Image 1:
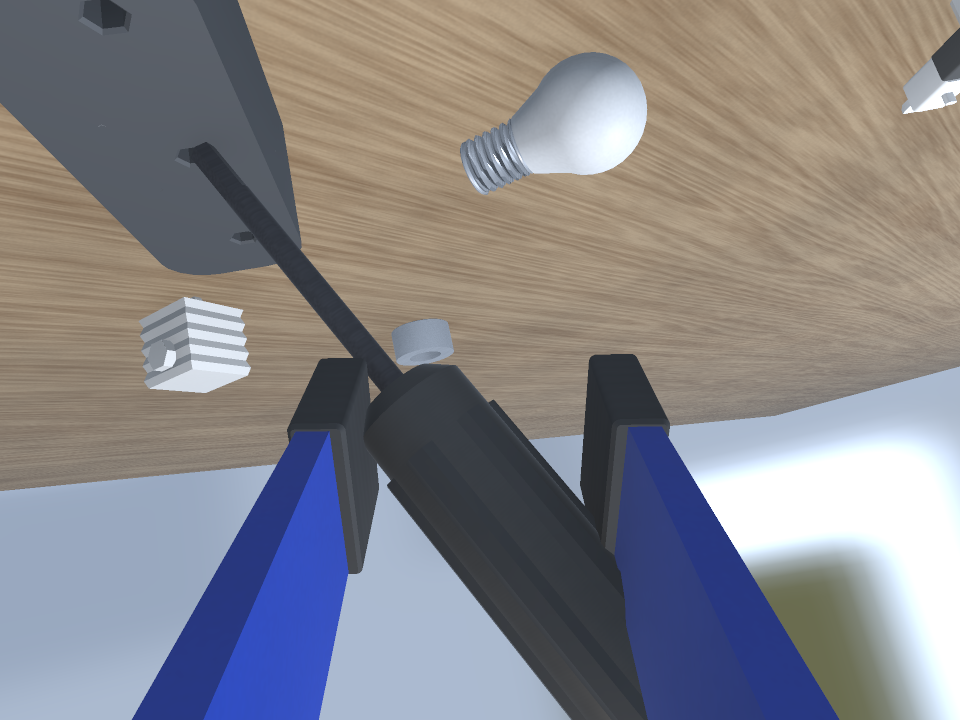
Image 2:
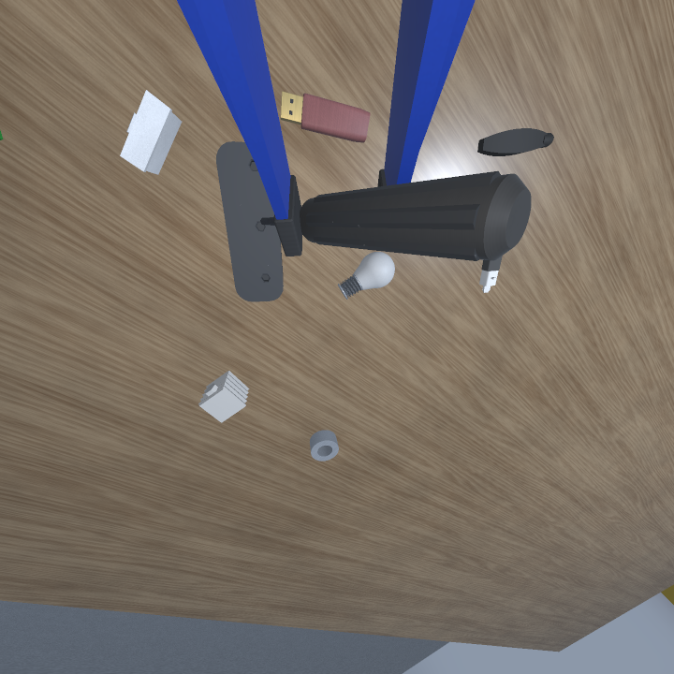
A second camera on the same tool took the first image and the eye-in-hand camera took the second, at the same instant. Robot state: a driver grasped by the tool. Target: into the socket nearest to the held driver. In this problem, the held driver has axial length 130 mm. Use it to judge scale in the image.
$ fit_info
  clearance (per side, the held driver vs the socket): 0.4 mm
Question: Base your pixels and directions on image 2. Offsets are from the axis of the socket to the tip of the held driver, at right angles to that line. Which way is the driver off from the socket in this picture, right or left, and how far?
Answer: Right, 2.1 mm
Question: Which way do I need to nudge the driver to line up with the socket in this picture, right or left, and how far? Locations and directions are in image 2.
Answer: Left, 2.1 mm
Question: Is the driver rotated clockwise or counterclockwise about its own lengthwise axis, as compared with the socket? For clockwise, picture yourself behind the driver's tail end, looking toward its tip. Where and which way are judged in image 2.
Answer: clockwise
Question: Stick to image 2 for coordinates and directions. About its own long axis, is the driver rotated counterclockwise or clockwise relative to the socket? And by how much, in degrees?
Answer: clockwise, 11 deg
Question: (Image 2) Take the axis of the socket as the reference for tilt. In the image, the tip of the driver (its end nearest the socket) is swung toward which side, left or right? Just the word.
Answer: left
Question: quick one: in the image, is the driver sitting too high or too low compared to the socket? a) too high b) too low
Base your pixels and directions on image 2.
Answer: a
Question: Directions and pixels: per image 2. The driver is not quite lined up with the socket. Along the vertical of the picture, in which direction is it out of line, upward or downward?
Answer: Upward
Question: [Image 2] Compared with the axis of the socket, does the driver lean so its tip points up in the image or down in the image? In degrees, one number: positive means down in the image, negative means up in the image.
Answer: 1
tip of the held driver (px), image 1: x=201, y=151
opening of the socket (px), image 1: x=193, y=157
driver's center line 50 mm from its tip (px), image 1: x=396, y=388
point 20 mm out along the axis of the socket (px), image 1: x=207, y=269
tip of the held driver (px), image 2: x=263, y=221
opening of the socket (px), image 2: x=260, y=226
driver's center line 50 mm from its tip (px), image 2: x=312, y=221
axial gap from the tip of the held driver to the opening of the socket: 0.9 mm
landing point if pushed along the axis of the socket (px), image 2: x=263, y=221
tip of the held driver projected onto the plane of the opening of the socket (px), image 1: x=201, y=146
